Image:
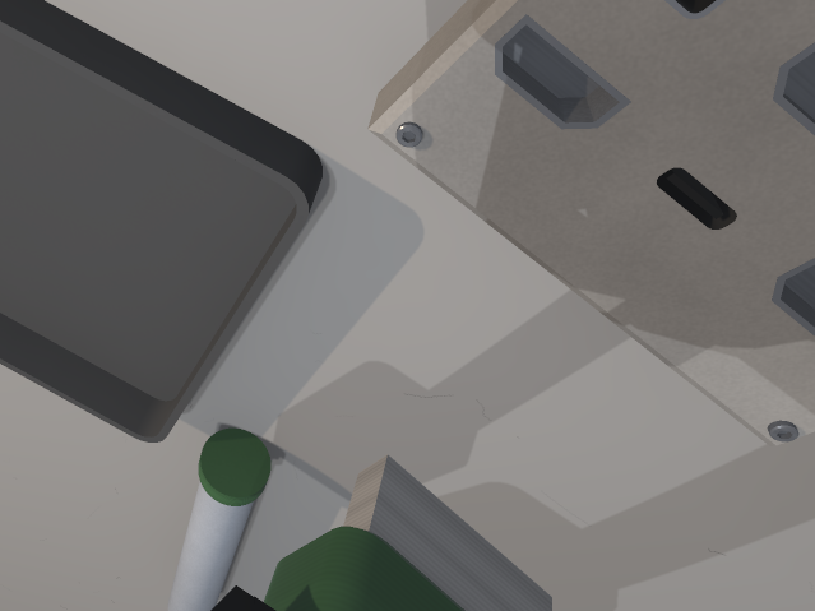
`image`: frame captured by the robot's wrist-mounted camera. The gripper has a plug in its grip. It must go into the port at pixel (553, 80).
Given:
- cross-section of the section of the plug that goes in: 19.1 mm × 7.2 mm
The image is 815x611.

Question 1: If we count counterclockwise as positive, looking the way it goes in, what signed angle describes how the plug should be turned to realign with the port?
-2°
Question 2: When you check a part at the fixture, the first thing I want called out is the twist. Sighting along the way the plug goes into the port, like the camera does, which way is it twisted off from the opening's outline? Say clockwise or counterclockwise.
counterclockwise
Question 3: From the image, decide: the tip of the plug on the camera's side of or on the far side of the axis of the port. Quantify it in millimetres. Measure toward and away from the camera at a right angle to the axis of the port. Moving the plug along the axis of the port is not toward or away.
far side, 15.1 mm
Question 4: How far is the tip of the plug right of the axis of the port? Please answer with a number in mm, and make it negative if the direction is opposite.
-16.5
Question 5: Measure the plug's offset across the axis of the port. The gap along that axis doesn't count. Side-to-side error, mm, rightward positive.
-16.5 mm
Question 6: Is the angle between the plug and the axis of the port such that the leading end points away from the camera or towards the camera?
away
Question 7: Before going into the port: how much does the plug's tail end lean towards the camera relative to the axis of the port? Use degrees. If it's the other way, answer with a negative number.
8
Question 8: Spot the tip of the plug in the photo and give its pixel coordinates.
(442, 536)
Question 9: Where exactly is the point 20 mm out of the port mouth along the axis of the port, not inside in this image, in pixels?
(568, 139)
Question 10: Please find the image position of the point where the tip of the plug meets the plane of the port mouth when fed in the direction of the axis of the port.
(456, 168)
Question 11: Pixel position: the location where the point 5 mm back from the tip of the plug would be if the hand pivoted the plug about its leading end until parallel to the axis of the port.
(440, 593)
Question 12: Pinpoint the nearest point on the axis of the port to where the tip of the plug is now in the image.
(649, 443)
